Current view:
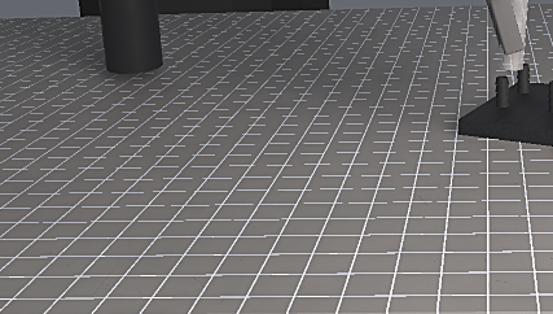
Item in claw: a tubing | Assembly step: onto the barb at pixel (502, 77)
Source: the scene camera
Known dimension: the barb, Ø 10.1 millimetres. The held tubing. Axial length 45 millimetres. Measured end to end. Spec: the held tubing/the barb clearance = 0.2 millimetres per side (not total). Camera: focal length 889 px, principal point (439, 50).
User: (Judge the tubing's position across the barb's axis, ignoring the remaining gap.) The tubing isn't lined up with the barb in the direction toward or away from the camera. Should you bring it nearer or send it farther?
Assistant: Farther

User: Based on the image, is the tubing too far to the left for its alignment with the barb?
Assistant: No

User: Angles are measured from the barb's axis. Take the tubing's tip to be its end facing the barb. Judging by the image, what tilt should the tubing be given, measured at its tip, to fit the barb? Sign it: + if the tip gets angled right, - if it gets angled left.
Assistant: 5°

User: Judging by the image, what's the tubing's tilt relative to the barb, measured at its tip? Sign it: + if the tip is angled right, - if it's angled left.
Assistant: -5°

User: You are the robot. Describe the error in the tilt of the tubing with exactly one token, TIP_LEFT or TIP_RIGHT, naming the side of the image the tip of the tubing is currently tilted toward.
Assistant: TIP_LEFT
